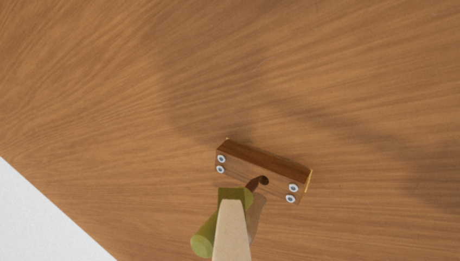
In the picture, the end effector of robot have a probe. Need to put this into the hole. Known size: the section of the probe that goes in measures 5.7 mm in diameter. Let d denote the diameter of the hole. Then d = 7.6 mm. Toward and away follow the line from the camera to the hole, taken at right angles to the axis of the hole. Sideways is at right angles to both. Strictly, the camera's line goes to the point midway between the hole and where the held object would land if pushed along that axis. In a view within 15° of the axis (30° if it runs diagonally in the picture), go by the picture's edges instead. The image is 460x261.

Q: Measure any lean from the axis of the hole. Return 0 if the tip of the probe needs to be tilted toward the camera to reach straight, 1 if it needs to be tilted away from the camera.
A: 0

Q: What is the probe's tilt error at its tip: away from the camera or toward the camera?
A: The tip is off by 5° away from the camera.

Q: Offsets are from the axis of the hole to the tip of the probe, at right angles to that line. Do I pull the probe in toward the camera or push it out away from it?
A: Push it out away from the camera, 9 mm.

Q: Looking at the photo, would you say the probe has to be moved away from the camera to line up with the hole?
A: Yes

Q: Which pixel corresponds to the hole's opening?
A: (263, 180)

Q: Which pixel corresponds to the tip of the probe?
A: (259, 176)

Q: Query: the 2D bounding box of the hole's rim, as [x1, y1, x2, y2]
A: [258, 175, 269, 185]

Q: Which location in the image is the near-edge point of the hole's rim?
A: (266, 176)

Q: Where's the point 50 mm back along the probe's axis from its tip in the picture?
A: (218, 226)

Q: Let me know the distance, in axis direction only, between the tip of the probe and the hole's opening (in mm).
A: 9 mm

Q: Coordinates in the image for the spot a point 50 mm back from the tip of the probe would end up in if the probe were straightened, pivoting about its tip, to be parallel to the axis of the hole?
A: (218, 234)

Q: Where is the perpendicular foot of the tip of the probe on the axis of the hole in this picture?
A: (257, 188)

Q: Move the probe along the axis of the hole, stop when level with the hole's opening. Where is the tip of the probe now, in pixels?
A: (265, 168)

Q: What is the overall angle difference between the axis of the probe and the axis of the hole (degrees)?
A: 6°
